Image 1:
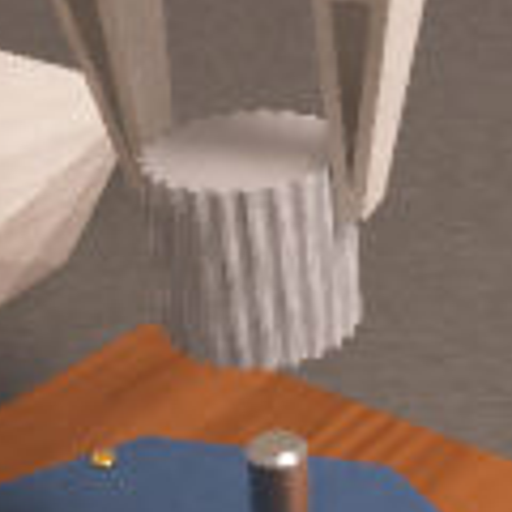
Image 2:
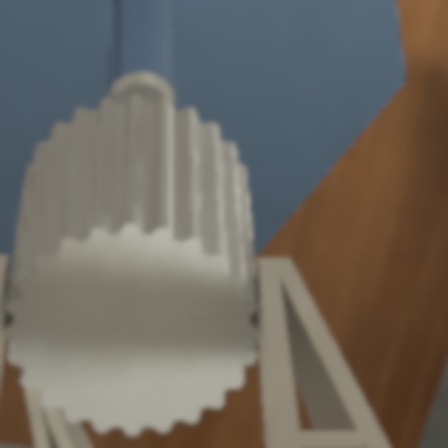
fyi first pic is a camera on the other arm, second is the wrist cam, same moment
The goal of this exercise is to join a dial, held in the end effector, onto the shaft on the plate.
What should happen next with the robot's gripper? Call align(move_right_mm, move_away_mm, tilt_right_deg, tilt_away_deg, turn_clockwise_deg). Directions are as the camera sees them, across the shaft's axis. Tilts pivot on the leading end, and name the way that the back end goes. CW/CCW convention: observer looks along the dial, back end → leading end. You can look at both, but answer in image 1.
align(0.5, -0.5, 2, 1, 0)
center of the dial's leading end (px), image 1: (262, 319)
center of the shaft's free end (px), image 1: (275, 443)
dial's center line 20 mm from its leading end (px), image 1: (246, 172)
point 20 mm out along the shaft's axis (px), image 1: (266, 313)
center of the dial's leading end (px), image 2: (136, 192)
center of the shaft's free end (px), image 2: (140, 106)
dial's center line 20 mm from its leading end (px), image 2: (132, 312)
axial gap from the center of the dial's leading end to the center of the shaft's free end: 18.9 mm
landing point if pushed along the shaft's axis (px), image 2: (135, 105)
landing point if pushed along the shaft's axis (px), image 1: (271, 441)
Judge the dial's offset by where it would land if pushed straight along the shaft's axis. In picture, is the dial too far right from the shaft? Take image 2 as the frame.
No
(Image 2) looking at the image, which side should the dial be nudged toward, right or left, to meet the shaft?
right
